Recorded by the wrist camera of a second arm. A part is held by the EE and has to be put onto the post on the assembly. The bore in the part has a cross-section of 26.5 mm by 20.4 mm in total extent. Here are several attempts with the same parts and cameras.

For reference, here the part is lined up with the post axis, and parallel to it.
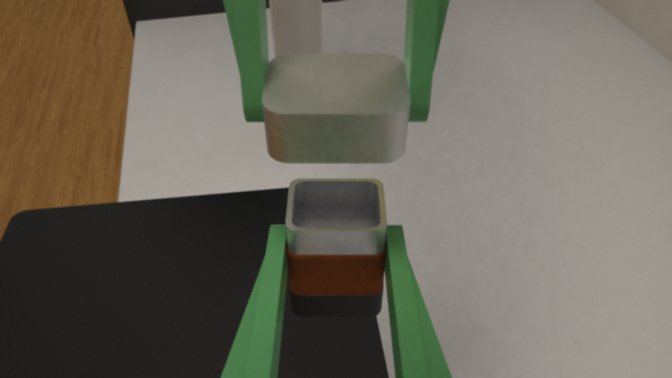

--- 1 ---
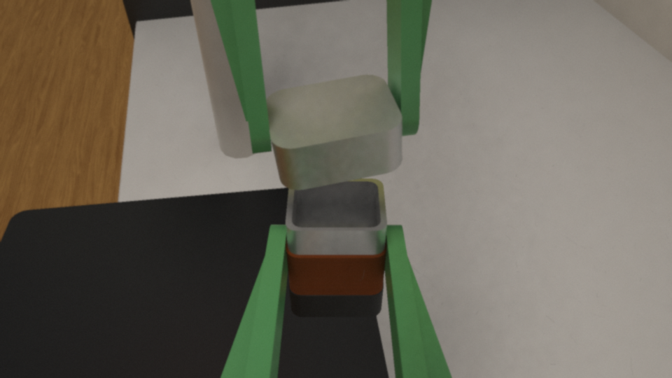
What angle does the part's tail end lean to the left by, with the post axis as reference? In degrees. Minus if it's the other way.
5
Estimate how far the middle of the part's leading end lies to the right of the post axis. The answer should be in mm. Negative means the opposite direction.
-0.1
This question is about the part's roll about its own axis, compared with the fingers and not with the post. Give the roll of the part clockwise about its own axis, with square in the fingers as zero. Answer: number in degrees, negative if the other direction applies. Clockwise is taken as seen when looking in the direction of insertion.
0
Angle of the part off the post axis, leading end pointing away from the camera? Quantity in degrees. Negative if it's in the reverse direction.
1

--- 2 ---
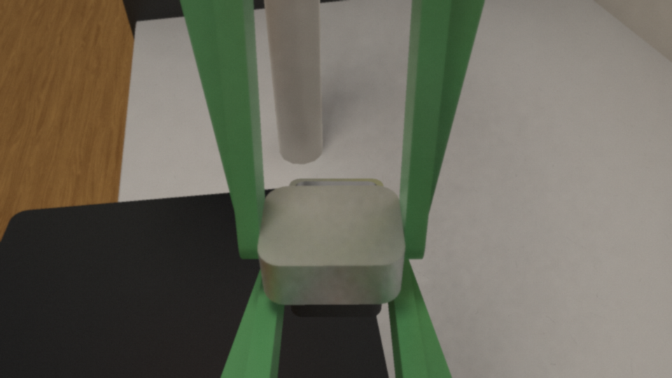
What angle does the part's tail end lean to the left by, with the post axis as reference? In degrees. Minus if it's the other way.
1
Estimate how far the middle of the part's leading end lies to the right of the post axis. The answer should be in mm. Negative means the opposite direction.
-1.0
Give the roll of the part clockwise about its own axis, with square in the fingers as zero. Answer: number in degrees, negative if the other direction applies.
0
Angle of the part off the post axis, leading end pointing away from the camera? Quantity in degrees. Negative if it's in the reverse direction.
-2

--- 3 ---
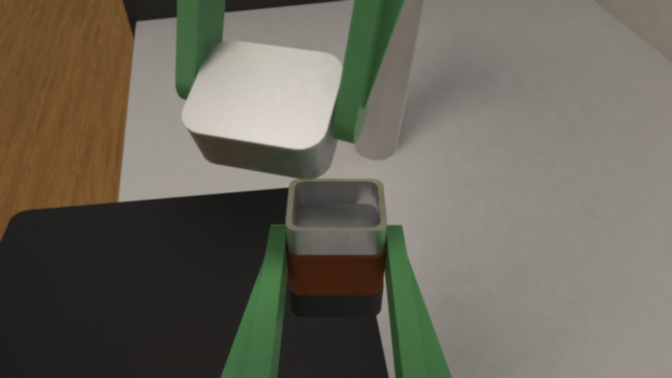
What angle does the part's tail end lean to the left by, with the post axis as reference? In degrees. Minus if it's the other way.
6
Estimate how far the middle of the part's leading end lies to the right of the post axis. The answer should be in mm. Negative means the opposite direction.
-13.9
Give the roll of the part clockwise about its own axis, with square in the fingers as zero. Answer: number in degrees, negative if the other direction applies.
-5
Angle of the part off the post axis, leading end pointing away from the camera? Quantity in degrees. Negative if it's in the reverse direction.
20
